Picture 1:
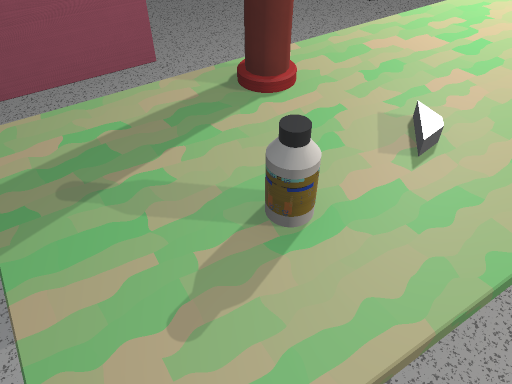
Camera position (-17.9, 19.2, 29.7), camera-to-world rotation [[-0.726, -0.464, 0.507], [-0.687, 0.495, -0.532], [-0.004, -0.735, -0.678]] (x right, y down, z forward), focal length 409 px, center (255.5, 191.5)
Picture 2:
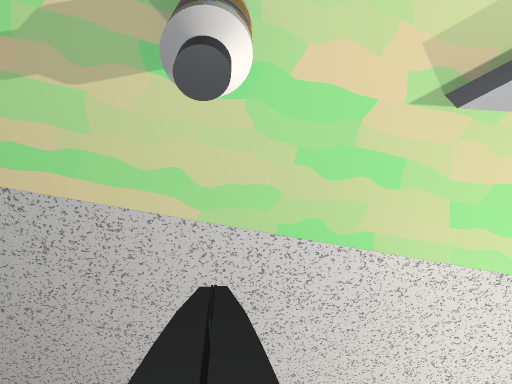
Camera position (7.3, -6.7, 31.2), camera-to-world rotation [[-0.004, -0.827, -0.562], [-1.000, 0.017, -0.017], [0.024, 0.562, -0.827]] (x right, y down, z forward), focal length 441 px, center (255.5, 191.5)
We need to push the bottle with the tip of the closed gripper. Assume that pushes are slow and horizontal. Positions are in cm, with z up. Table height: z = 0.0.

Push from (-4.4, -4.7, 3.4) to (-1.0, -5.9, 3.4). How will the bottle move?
It slides along, and stays upright.
